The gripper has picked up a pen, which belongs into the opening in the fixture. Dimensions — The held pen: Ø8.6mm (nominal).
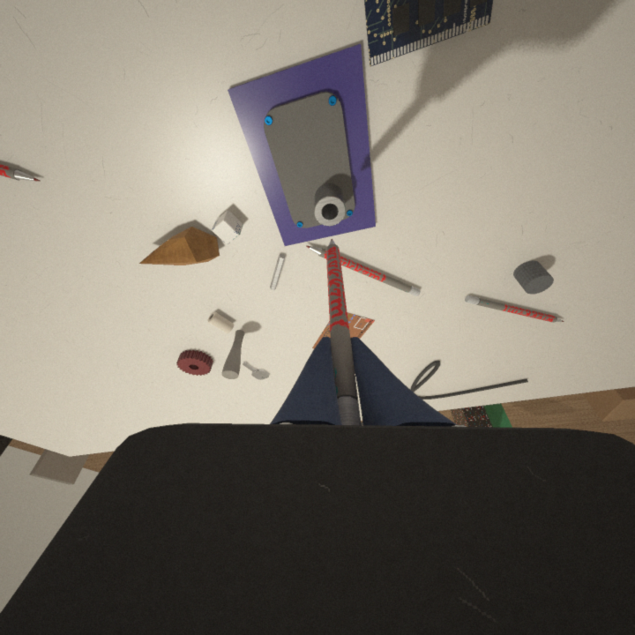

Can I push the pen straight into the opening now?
Not yet. Tilt the pen's tail end 6° to the far side, pivoting on its leading end. Then guide it straight in.
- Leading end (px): (331, 239)
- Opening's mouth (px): (329, 211)
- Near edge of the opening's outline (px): (329, 203)
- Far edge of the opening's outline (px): (330, 219)
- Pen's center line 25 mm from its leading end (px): (333, 257)
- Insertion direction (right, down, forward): [0.02, -0.74, 0.67]
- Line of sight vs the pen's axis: 25°
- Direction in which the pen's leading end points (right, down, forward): [0.02, -0.66, 0.75]
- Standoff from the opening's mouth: 37 mm
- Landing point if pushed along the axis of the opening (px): (329, 213)
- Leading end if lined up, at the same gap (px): (331, 237)
